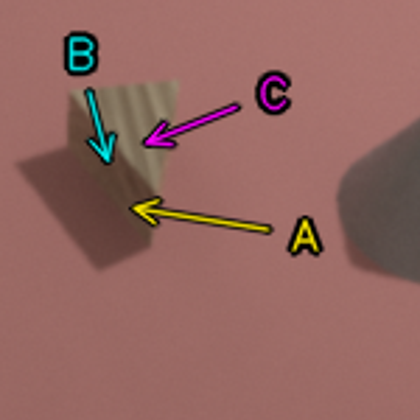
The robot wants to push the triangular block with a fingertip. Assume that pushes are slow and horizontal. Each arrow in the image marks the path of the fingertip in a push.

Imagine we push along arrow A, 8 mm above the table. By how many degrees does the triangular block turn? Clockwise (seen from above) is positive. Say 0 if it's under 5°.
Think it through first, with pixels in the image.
The push goes from (268, 229) to (134, 208).
In the image, it goes mostly left.
The center of mass is at (132, 147). Projected to the push's height, it's at (131, 158).
The push's line passes below the center of mass.
Pushing left, below the center of mass, turns it clockwise.
Answer: 31
